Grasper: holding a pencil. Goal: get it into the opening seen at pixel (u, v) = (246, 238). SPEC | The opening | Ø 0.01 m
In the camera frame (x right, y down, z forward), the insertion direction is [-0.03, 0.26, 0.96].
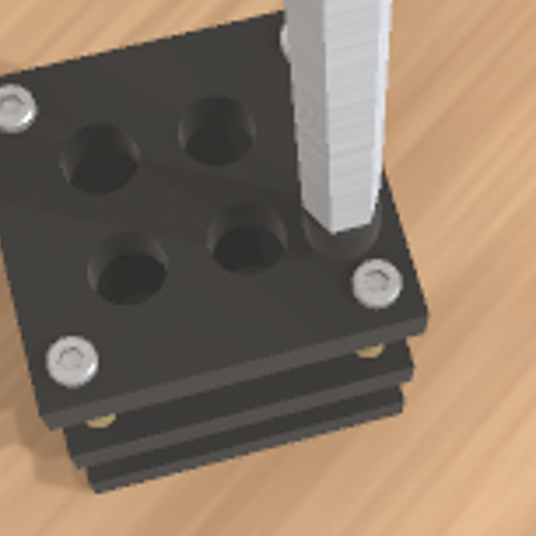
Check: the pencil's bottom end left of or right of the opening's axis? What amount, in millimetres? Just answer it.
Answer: Right, 12.0 mm
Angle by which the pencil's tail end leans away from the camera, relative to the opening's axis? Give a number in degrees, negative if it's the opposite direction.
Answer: -2
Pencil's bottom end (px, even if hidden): (341, 226)
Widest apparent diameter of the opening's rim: 78 px
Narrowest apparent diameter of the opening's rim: 73 px
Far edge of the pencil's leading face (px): (341, 198)
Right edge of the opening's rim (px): (285, 238)
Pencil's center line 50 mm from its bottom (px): (339, 37)
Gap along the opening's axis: 4.8 mm
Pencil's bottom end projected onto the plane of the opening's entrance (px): (340, 240)
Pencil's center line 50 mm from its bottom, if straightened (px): (358, 15)
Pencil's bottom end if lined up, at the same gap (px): (245, 223)
